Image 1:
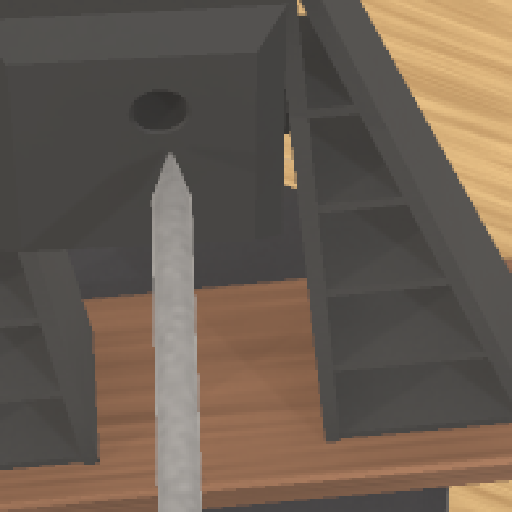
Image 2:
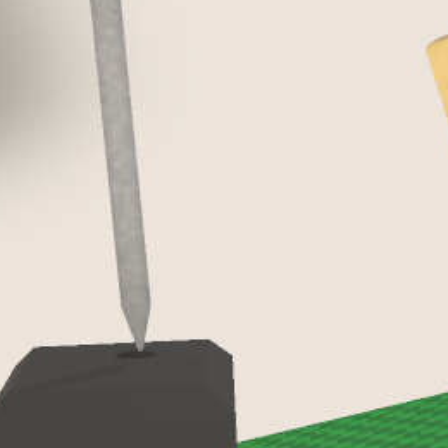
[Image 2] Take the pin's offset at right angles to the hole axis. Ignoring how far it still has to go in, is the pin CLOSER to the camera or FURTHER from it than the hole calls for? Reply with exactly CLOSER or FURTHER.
CLOSER
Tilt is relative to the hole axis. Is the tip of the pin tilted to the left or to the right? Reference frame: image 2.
The tip is tilted to the right.
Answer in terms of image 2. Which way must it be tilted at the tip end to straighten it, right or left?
left
